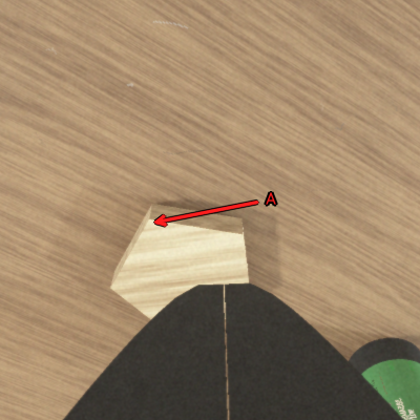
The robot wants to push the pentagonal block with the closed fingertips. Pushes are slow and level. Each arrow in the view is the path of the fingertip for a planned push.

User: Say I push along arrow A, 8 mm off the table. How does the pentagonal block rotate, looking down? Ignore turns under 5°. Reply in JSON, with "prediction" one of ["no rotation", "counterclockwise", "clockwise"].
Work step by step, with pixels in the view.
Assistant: The push goes from (257, 202) to (156, 222).
In the view, it goes mostly left.
The center of mass is at (186, 270).
The push's line passes above the center of mass.
Pushing left, above the center of mass, turns it counterclockwise.
Answer: {"prediction": "counterclockwise"}
